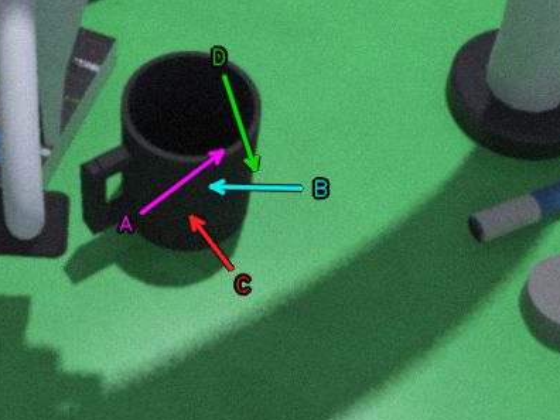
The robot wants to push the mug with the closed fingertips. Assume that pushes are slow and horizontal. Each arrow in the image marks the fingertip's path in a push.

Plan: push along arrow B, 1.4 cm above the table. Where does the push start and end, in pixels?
From (300, 188) to (211, 186)

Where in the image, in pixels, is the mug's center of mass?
(178, 163)

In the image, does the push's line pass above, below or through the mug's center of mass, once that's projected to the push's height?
Through it

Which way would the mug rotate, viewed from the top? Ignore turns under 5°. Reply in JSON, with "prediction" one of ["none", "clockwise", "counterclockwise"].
{"prediction": "none"}
